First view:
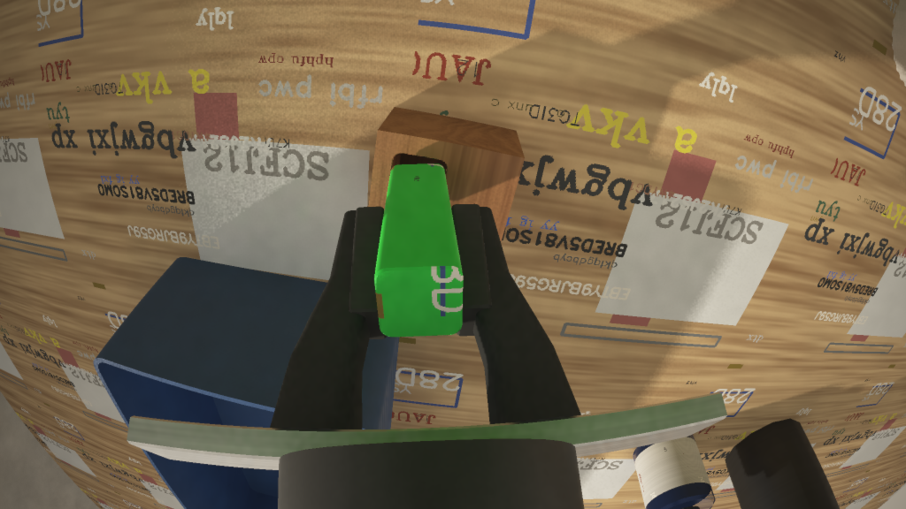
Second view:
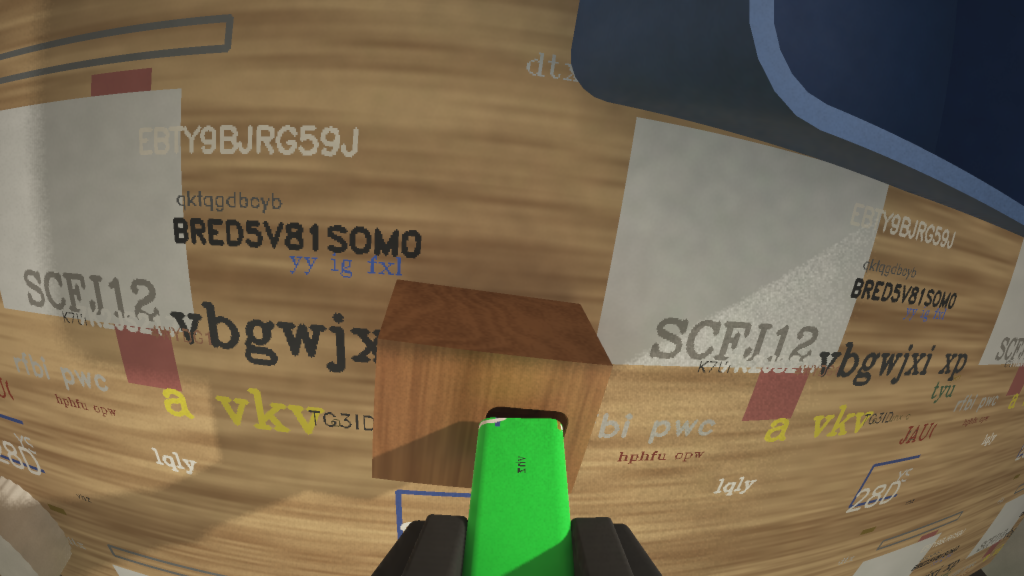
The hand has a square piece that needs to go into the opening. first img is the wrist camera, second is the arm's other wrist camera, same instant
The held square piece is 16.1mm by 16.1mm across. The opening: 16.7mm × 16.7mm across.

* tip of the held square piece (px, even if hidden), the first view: [418, 188]
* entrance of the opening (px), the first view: [417, 181]
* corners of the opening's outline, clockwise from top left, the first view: [394, 152], [448, 161], [438, 210], [387, 200]
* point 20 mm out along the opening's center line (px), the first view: [408, 210]
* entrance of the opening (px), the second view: [521, 442]
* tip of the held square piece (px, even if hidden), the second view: [520, 447]
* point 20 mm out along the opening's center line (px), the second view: [534, 513]
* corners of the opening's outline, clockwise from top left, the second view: [487, 406], [570, 413], [552, 473], [476, 468]
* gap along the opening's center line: 2.9 mm
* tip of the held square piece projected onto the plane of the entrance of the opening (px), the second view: [518, 438]
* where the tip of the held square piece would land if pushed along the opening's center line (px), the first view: [419, 184]

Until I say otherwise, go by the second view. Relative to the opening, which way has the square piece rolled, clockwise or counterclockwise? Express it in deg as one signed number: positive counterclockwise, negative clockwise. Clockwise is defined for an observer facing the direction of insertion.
+10.1

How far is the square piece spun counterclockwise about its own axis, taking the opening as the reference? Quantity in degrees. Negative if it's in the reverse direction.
+10.1

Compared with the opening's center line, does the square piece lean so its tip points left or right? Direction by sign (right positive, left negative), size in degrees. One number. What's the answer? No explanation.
+7.1

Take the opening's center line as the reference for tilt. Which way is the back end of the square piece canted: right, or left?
It's canted left.

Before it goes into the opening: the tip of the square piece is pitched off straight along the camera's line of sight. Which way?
Toward the lens

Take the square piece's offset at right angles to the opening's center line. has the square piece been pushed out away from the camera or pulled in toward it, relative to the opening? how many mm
pulled in toward the camera, 1.2 mm

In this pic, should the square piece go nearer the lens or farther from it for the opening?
Farther
